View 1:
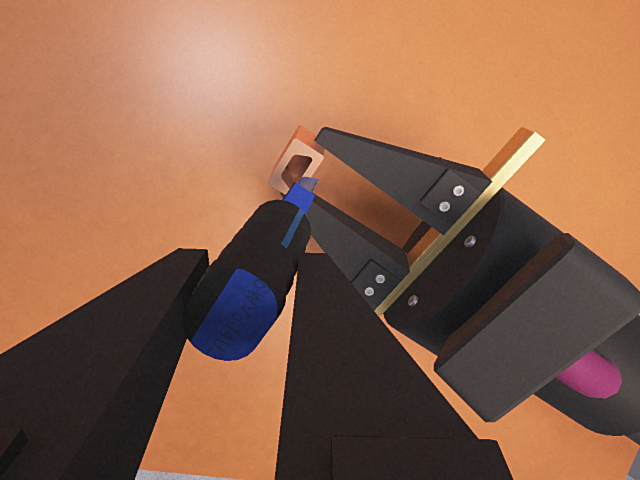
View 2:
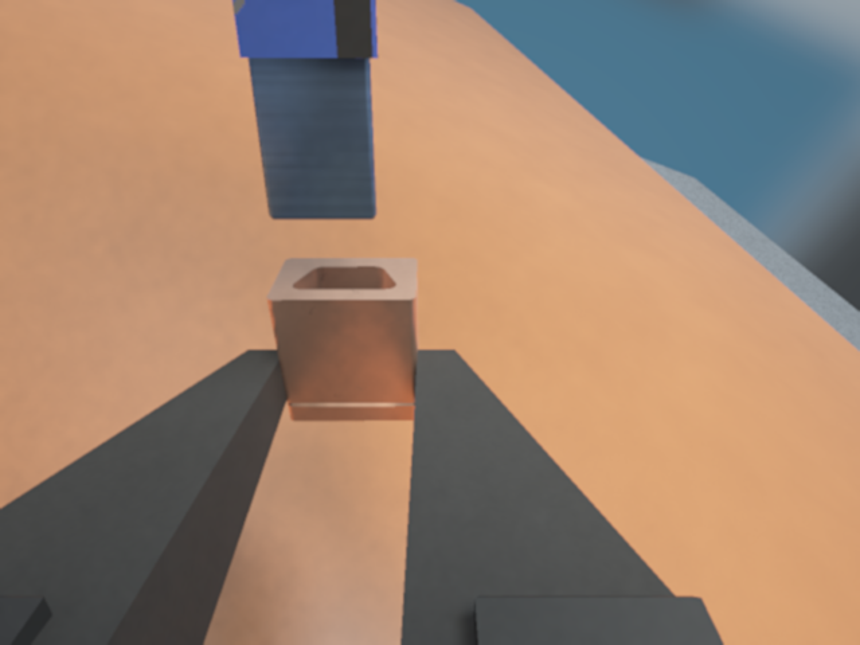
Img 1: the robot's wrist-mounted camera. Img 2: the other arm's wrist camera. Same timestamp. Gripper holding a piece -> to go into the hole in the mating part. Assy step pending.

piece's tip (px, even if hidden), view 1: (302, 190)
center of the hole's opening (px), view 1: (295, 170)
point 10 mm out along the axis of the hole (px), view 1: (292, 178)
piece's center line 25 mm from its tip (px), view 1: (288, 213)
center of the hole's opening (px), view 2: (346, 277)
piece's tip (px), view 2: (326, 214)
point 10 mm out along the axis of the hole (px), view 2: (340, 215)
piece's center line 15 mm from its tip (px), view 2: (315, 90)
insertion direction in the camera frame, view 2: [0.00, 0.84, 0.54]
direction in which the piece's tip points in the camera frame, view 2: [0.00, 0.90, 0.44]
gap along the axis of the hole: 12 mm
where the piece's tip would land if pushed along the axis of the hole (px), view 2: (335, 293)
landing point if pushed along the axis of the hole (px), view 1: (304, 179)
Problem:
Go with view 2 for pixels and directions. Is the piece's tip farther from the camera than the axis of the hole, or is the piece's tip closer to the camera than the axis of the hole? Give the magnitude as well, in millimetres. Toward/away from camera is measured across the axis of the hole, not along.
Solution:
5 mm closer
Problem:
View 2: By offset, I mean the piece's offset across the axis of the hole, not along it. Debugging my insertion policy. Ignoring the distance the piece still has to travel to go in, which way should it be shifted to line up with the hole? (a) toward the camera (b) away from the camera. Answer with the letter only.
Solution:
b
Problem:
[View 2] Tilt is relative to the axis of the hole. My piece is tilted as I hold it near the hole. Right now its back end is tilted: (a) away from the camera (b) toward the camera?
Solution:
a
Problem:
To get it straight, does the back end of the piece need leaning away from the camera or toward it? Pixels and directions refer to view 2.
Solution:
Toward the camera
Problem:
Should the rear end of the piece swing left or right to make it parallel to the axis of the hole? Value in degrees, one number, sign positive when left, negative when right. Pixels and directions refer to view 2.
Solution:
2
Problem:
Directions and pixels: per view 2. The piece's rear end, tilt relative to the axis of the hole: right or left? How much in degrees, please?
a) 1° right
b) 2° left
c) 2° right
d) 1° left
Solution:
c
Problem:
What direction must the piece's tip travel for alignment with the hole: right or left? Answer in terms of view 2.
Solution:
right
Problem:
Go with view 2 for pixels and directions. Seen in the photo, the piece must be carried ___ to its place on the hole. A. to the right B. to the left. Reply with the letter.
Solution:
A
